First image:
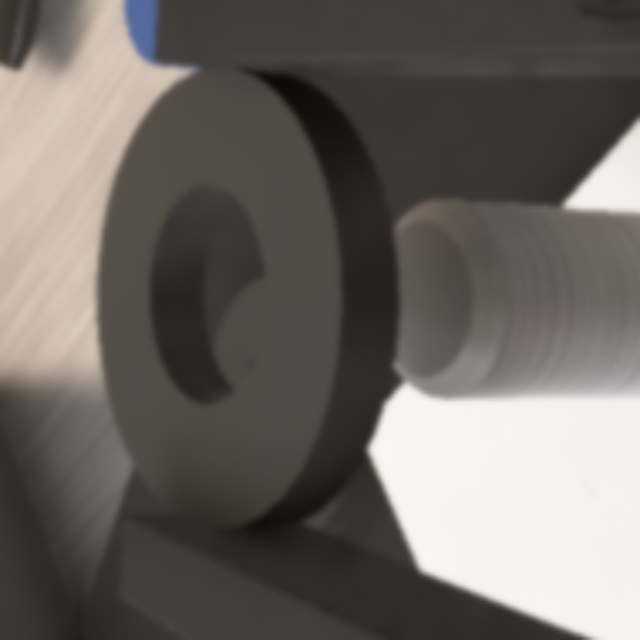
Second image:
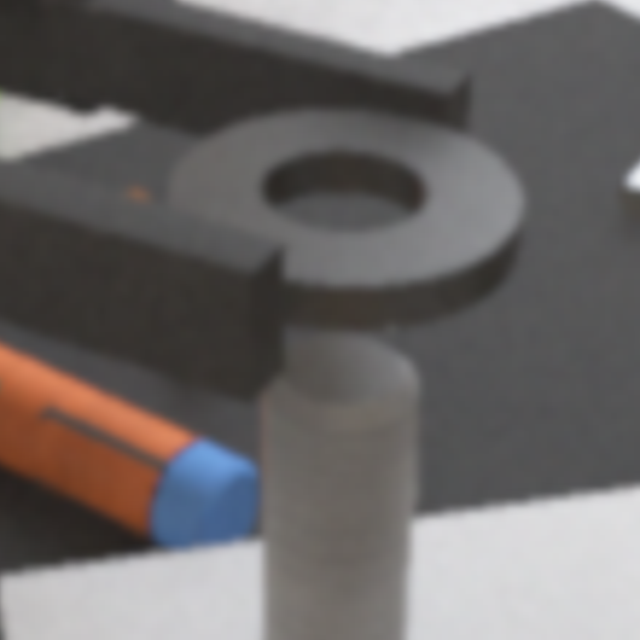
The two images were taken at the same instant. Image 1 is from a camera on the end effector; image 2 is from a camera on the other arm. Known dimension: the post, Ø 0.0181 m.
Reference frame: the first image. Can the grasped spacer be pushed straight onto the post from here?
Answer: Yes. It's lined up and straight, so slide it straight on.

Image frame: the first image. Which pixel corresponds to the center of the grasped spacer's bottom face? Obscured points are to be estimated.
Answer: x=260, y=294

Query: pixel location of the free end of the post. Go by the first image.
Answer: x=421, y=298

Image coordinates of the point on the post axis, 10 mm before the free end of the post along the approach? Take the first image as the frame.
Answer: x=330, y=296

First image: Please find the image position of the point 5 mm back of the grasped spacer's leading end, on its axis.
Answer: x=211, y=293

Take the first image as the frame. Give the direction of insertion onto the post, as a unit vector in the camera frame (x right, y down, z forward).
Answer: [0.90, 0.10, 0.43]

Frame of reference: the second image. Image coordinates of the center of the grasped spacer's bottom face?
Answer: x=343, y=234

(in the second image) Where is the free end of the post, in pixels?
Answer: x=340, y=369

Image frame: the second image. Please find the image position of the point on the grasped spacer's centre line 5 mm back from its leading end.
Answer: x=344, y=195

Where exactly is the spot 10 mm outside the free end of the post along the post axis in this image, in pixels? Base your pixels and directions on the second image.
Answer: x=342, y=293

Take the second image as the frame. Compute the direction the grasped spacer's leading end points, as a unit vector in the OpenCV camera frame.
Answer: [0.00, 0.93, 0.36]

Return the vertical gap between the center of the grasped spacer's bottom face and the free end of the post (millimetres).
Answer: 17.5

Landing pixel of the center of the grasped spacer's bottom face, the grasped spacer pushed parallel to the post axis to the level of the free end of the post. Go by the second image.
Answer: x=339, y=368

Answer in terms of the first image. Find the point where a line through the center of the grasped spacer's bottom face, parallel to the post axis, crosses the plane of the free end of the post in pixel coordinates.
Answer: x=422, y=298
